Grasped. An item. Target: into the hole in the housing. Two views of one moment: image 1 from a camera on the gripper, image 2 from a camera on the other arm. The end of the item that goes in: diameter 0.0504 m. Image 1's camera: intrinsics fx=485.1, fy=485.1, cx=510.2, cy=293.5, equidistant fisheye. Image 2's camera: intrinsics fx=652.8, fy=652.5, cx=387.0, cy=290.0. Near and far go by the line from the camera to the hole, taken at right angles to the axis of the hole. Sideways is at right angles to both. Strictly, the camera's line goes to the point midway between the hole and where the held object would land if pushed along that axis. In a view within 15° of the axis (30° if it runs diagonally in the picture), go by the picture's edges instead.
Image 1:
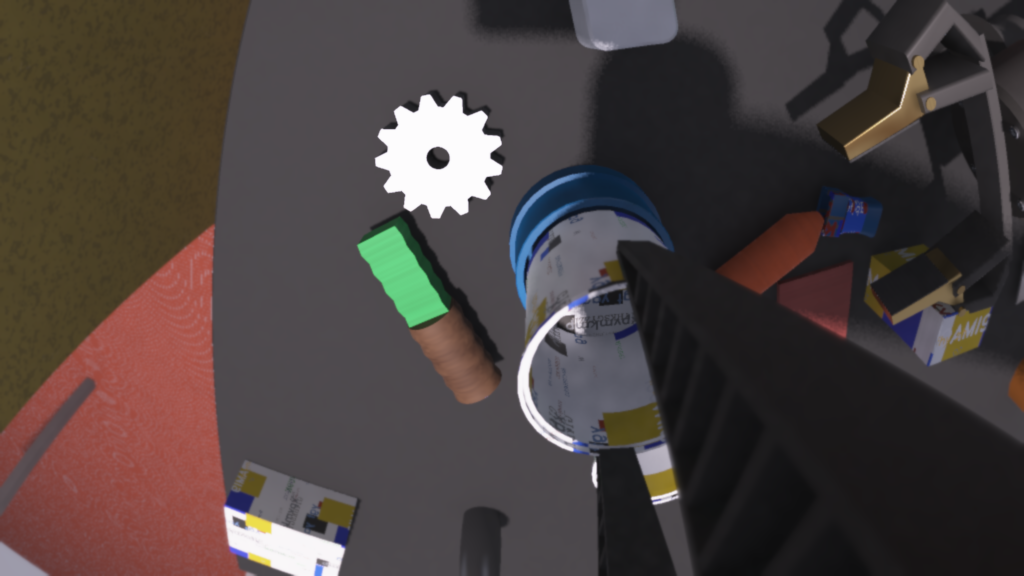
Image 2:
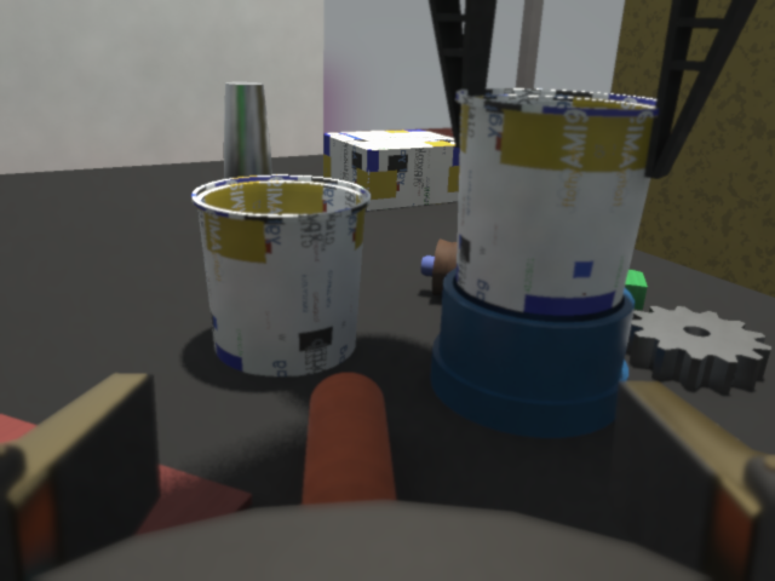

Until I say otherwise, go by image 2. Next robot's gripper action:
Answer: It's lined up and straight, so guide it straight in.
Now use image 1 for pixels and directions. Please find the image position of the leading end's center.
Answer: (598, 278)
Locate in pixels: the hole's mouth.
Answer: (597, 275)
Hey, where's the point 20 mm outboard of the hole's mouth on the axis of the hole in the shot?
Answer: (607, 305)
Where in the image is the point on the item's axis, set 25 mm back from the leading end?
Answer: (611, 316)
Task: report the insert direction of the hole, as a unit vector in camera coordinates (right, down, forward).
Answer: [-0.01, -0.50, 0.86]
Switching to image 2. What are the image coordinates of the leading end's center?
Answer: (537, 282)
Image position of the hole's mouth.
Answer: (536, 287)
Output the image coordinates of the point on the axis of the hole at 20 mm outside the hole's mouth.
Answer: (544, 225)
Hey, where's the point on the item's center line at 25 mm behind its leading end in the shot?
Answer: (547, 203)
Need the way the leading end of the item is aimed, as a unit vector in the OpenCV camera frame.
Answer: [-0.04, 0.93, 0.37]
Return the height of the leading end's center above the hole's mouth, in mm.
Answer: 1.7
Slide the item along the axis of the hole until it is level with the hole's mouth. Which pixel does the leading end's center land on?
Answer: (536, 287)
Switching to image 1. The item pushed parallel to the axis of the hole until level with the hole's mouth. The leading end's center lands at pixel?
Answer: (597, 275)
